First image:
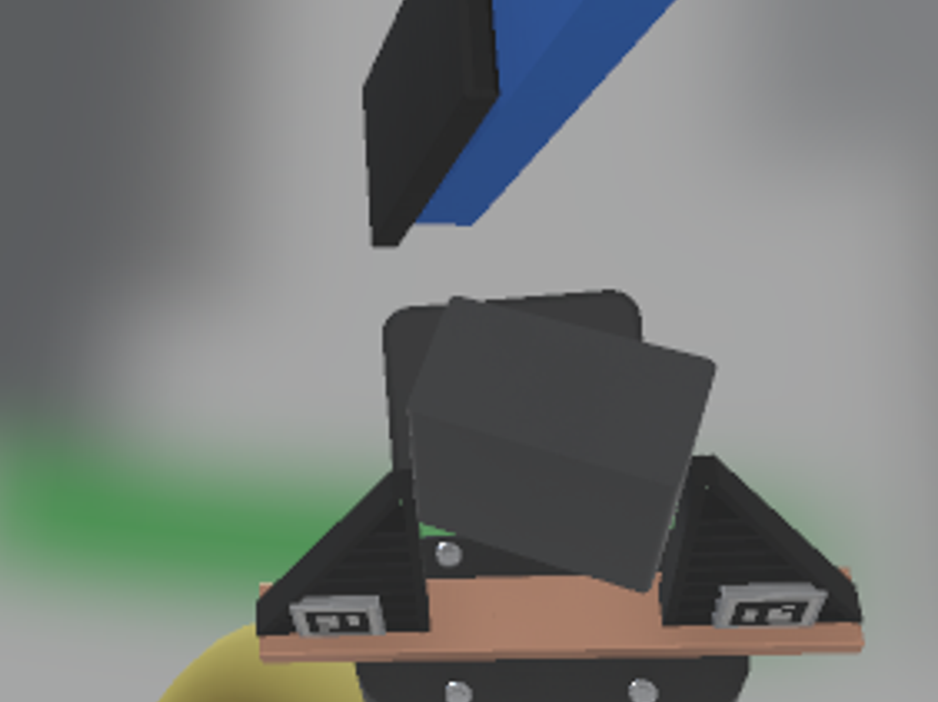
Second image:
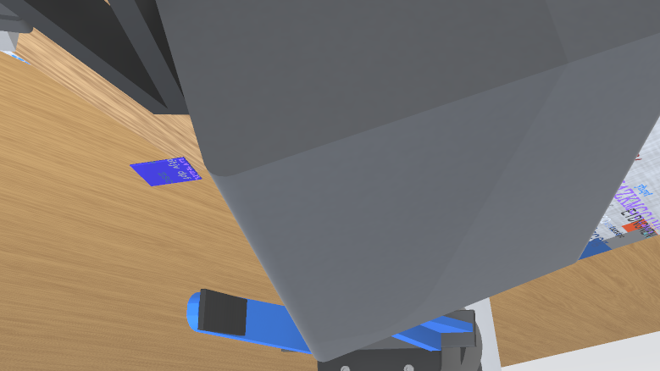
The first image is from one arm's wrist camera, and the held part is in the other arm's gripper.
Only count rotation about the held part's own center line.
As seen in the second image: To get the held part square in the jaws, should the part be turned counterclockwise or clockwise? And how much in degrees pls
clockwise, 22°
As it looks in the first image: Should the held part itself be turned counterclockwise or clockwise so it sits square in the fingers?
counterclockwise
